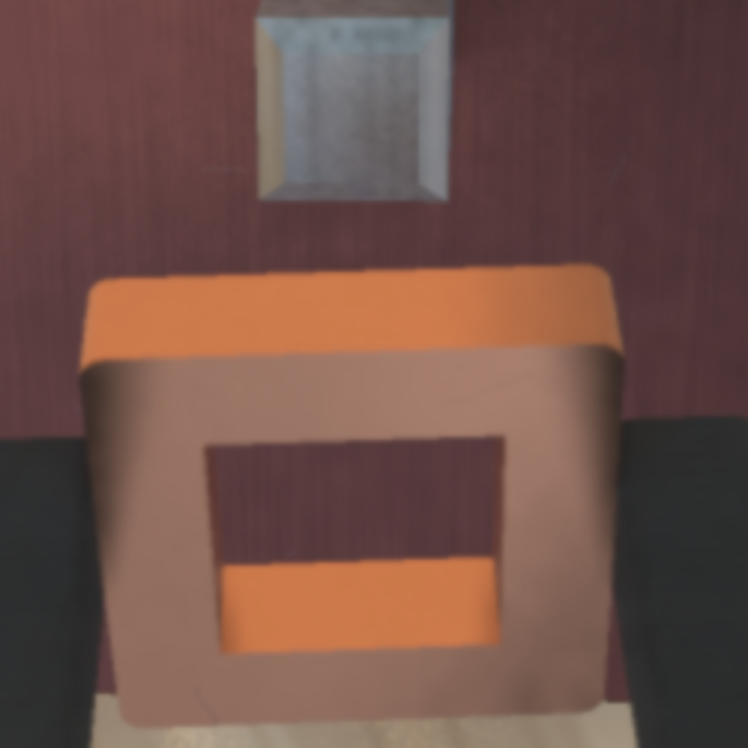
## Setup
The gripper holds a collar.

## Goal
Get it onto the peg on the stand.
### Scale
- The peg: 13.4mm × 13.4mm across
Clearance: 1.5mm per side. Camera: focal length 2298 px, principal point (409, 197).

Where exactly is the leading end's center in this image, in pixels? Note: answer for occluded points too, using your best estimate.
(355, 462)

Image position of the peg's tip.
(351, 118)

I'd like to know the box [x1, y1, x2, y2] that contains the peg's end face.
[282, 52, 418, 183]

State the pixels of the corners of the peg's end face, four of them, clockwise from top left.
(282, 52), (418, 53), (418, 183), (284, 182)

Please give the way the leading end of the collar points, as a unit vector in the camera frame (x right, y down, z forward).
[-0.04, -0.59, 0.81]

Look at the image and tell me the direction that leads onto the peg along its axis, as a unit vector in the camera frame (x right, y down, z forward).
[0.03, -0.32, 0.95]

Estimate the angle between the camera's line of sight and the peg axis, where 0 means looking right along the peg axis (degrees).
17

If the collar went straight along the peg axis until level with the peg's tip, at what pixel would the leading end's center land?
(377, 280)

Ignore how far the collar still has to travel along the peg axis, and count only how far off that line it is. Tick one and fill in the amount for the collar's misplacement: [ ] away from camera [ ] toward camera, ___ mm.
Away from camera, 11.6 mm

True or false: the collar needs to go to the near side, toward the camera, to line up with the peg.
True

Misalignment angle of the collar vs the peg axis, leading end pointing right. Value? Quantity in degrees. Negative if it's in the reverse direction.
-6

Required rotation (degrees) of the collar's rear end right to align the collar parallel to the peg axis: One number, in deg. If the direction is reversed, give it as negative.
-6

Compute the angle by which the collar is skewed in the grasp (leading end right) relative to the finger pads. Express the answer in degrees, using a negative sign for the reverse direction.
0

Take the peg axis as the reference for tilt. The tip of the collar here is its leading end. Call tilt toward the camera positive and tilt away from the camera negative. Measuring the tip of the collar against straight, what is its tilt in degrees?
+17°

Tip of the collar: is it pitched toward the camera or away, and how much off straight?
Toward, 17°
